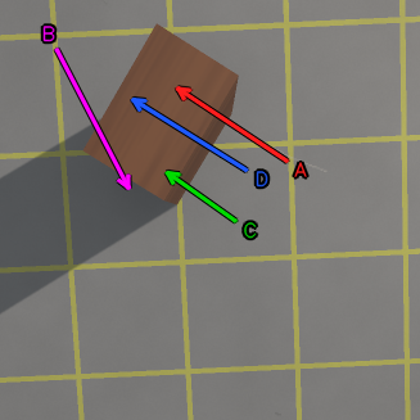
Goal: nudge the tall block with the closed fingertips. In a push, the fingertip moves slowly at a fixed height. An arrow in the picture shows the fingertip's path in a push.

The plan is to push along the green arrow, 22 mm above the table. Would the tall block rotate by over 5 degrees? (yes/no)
yes

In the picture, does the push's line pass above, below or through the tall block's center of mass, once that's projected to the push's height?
Below it

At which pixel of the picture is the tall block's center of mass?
(168, 129)

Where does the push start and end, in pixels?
From (235, 220) to (167, 172)
